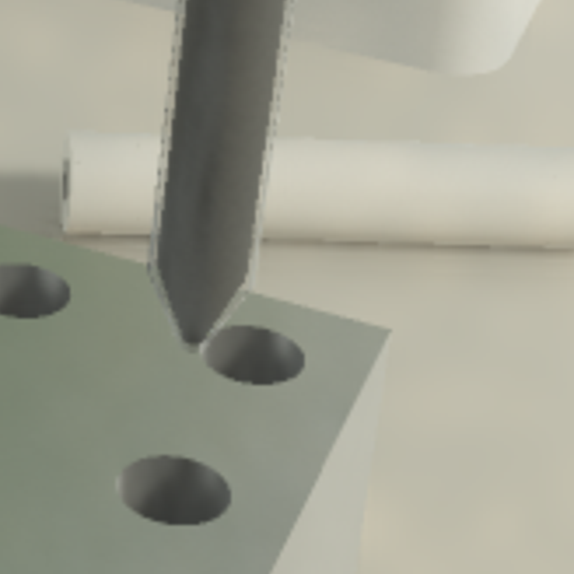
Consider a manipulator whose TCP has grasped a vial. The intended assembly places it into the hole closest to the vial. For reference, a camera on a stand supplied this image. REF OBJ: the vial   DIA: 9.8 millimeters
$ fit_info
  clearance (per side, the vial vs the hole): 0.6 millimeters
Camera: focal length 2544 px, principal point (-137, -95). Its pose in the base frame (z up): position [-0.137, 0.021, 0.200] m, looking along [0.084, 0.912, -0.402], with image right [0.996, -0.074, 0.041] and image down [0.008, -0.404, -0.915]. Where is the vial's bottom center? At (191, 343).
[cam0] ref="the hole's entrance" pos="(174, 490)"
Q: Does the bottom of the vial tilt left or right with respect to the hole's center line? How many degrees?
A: left, 1°

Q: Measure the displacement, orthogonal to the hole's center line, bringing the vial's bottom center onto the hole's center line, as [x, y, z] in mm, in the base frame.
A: [-0.2, 0.0, 0.0]

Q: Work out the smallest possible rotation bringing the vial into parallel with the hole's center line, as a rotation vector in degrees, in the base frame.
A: [-9, 1, 0]

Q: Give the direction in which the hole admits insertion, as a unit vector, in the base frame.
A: [0.00, 0.00, -1.00]

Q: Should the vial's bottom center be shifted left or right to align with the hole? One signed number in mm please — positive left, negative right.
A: 0.2

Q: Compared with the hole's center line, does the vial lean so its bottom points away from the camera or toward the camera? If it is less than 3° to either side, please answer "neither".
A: away

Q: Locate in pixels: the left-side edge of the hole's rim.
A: (117, 481)

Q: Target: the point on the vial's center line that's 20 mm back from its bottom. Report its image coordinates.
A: (213, 176)

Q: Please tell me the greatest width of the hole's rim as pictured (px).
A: 115 px

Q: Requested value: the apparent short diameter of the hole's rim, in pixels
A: 68 px

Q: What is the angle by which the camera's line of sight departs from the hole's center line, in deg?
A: 54°

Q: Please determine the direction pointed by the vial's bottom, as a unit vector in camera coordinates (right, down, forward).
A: [-0.03, 0.84, 0.54]

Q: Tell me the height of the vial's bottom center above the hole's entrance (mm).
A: 16.7 mm

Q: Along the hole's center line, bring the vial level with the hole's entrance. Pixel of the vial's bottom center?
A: (175, 490)

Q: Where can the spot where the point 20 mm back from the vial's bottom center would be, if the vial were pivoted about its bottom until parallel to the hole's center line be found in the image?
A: (212, 156)
